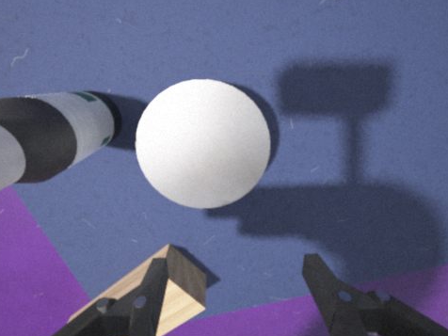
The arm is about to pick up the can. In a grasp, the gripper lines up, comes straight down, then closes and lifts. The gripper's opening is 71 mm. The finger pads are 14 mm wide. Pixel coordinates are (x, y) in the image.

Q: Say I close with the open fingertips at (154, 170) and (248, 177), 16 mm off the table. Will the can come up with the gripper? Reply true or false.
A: false
